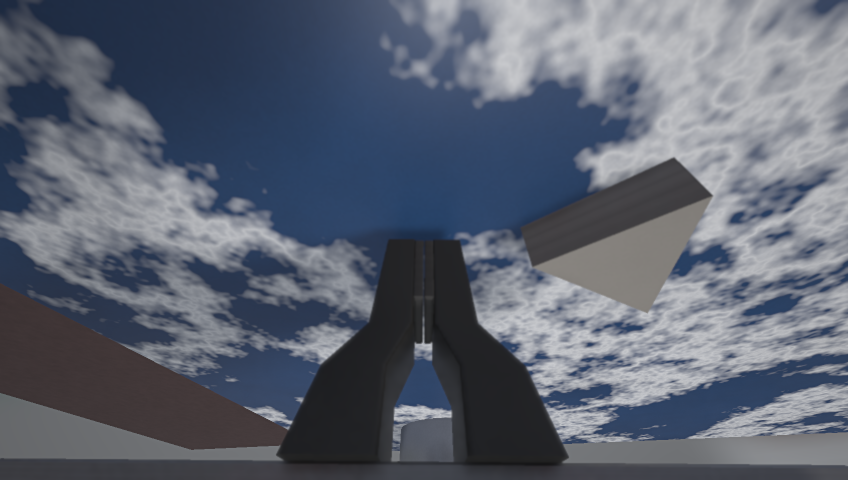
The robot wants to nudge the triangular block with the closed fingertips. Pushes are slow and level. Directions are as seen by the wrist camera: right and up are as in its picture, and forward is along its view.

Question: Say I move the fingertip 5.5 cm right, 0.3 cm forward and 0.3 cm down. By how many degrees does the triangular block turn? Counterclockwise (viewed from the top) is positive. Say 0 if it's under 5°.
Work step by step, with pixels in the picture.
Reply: The push goes from [423, 266] to [619, 275].
In the picture, it goes mostly right.
The center of mass is at [614, 245]. Projected to the push's height, it's at [612, 241].
The push's line passes below the center of mass.
Pushing right, below the center of mass, turns it counterclockwise.
Answer: 13

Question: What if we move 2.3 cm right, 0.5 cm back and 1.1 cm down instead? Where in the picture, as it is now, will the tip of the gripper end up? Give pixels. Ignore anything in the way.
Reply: [513, 311]

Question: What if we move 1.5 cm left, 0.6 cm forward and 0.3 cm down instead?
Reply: [372, 275]

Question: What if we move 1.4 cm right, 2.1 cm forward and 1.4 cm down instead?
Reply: [465, 303]

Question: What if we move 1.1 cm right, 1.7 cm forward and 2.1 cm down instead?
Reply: [456, 325]
